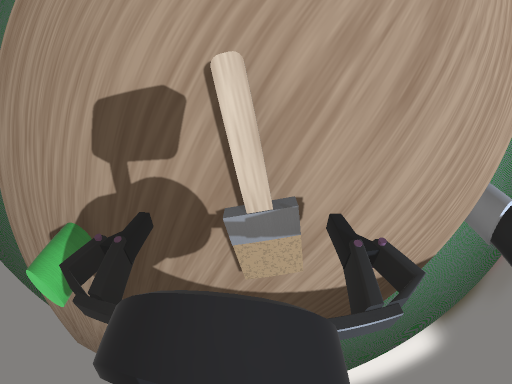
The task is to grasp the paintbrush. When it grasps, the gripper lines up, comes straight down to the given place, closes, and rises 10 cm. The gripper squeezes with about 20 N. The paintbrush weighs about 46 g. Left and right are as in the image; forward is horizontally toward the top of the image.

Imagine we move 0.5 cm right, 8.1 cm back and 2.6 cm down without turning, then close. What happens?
A finger catches its edge, and pushes it aside.

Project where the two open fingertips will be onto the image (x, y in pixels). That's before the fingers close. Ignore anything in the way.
[191, 272] and [306, 273]

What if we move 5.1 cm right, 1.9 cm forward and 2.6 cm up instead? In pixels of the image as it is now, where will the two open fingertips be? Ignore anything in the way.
[221, 224] and [425, 216]

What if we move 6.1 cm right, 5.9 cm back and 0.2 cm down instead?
[249, 281] and [375, 270]

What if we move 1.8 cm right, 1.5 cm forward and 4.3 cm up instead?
[140, 252] and [395, 249]

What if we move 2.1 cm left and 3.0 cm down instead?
[144, 196] and [287, 197]
